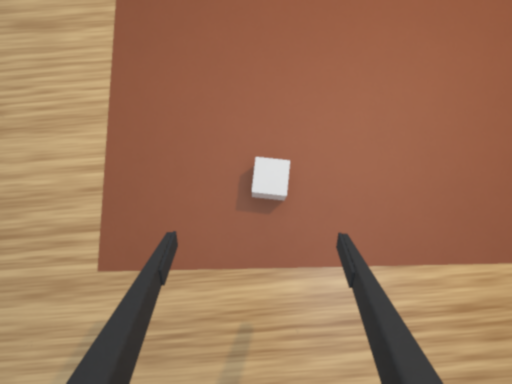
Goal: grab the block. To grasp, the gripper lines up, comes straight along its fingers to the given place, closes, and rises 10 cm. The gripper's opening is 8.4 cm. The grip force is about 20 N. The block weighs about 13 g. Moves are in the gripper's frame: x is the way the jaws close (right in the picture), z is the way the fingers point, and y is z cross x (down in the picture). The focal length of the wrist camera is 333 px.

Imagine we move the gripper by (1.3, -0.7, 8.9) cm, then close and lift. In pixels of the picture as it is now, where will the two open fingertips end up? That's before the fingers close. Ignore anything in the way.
(218, 158) and (330, 159)

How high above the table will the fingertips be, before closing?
1.8 cm

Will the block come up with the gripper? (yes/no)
yes
